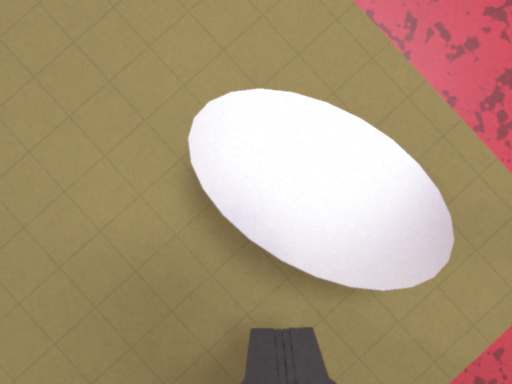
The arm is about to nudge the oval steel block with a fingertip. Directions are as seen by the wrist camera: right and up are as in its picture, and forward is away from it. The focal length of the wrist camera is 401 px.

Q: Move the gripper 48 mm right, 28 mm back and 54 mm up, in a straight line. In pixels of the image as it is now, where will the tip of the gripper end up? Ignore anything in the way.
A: [448, 198]

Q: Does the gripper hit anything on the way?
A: No.
